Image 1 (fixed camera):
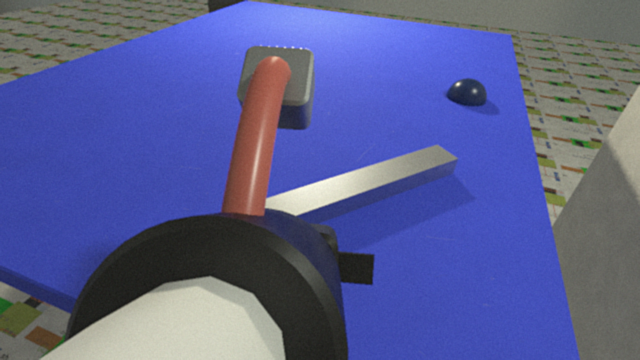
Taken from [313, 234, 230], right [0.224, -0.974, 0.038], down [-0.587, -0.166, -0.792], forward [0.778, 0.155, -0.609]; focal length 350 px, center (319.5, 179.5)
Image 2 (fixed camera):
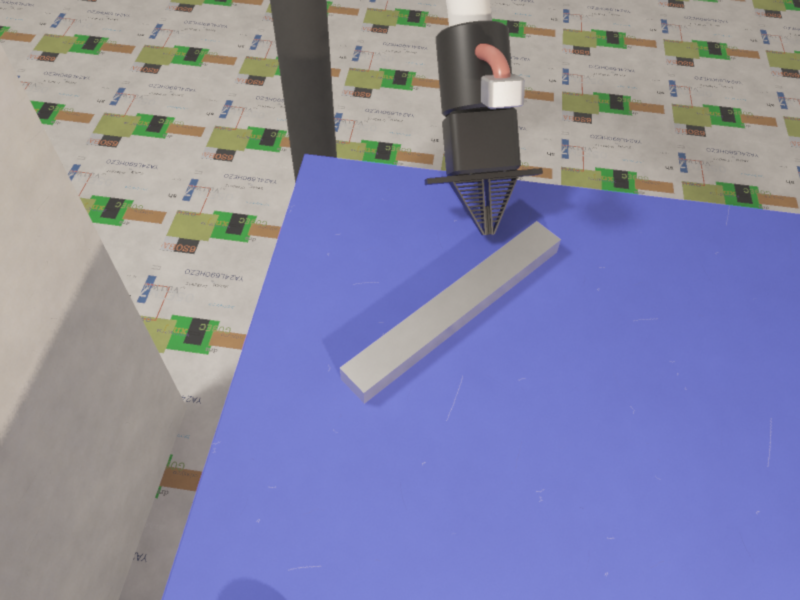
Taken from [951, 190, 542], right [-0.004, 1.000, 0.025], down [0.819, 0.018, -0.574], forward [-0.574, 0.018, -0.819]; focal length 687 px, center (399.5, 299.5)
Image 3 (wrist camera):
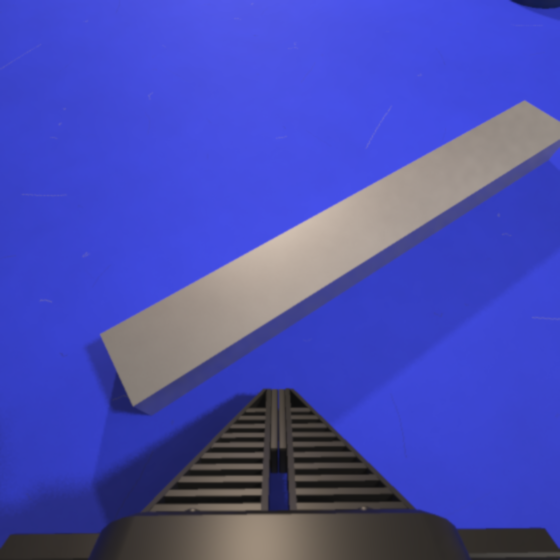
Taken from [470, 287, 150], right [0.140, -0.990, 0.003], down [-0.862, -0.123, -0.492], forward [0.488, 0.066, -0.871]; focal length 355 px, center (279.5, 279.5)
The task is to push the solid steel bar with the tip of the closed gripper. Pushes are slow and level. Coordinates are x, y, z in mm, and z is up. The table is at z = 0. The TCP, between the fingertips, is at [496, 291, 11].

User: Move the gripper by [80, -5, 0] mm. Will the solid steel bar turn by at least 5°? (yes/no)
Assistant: yes
